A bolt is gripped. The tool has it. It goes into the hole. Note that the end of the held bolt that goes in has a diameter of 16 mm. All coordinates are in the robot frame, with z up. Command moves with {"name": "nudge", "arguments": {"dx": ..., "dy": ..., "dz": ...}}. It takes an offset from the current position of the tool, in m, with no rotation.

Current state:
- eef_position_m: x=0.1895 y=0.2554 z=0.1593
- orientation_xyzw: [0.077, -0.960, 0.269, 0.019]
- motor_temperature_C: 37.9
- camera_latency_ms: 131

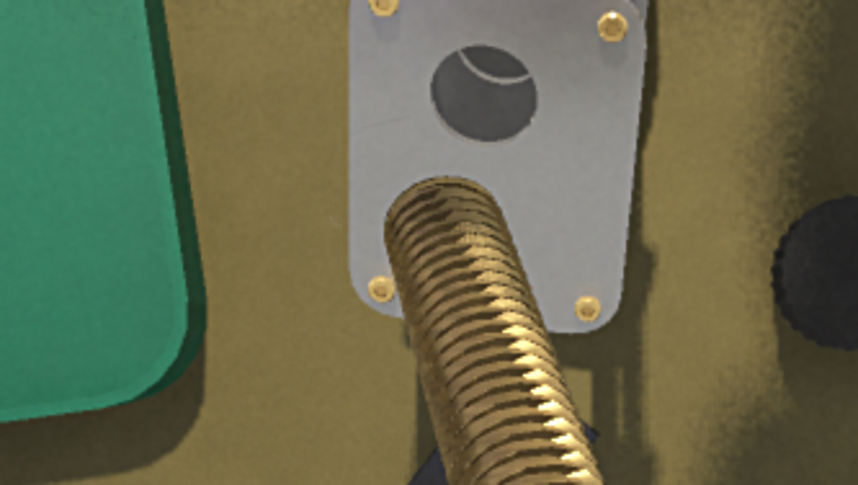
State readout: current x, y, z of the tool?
x=0.1895 y=0.2554 z=0.1593

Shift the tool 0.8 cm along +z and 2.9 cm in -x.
{"name": "nudge", "arguments": {"dx": -0.0290, "dy": 0.0000, "dz": 0.0080}}
